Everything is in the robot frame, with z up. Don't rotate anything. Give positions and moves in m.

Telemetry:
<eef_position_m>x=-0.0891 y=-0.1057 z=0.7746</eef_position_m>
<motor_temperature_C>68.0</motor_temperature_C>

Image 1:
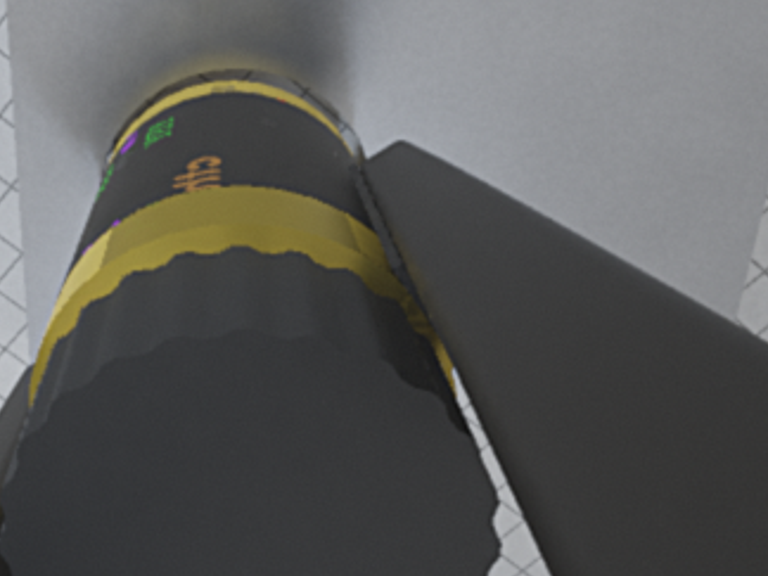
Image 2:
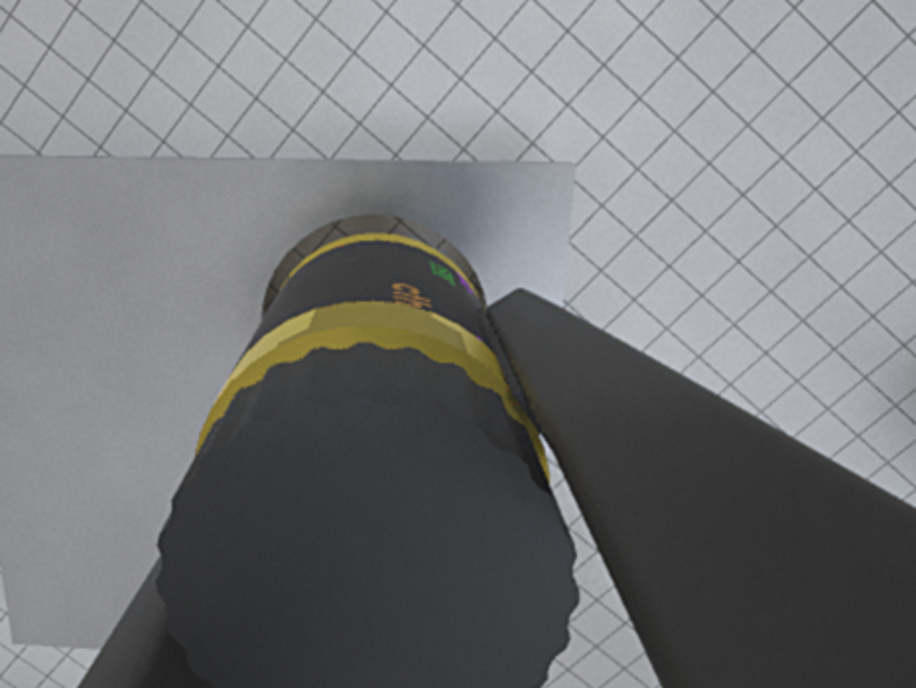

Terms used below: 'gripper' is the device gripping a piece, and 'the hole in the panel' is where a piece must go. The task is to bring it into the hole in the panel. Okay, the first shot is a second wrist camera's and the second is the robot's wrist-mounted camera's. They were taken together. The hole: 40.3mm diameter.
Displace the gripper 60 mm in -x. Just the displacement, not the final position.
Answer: x=-0.0600 y=0.0000 z=0.0000
